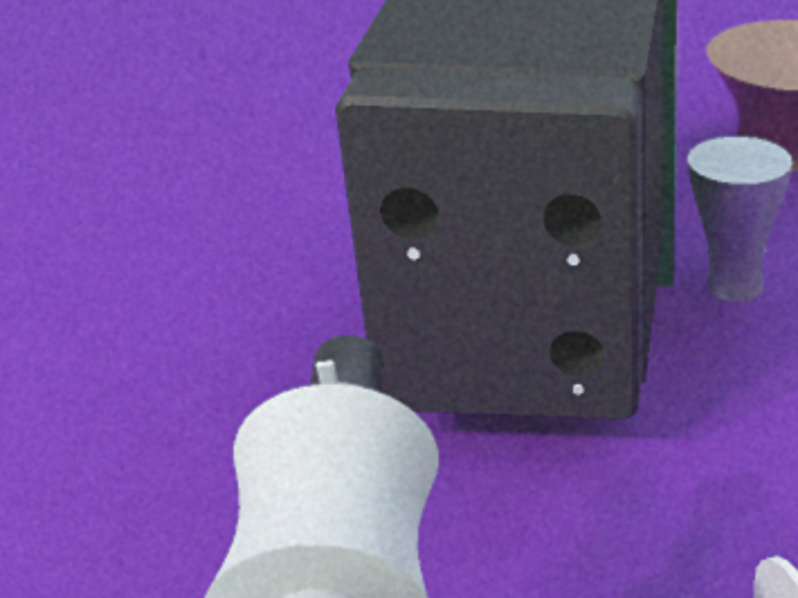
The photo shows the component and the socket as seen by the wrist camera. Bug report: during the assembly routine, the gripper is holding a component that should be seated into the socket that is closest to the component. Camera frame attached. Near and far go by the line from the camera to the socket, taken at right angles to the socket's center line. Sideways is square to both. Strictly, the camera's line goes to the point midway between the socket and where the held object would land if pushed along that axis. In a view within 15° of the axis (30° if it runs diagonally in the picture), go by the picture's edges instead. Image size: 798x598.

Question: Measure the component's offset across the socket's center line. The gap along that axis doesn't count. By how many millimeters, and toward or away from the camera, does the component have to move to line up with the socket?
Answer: 4 mm away from the camera.
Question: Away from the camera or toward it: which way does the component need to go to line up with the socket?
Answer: away
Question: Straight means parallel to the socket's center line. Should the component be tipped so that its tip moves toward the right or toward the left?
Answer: Its tip should move toward the right.
